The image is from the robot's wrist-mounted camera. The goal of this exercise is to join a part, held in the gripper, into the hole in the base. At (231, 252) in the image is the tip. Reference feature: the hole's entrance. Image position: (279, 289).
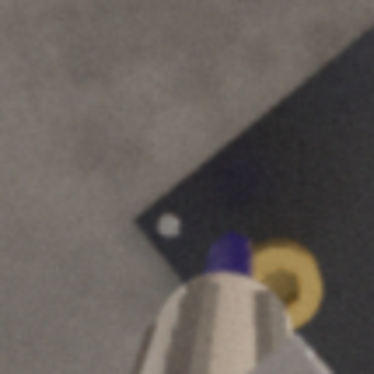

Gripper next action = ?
Turn the part 3° clockwise, as seen from its tail end. Shift the part 9.5 mm right and 12.2 mm down in the image. Then guide it straight in.
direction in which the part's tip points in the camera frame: [0.03, -0.32, 0.95]
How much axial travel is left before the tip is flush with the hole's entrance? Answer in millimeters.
Hard to tell when looking along the axis: roughly 17 to 43 mm. A look from the side would settle it.
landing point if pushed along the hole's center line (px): (233, 230)
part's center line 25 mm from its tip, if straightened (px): (229, 278)
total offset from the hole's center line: 15.5 mm
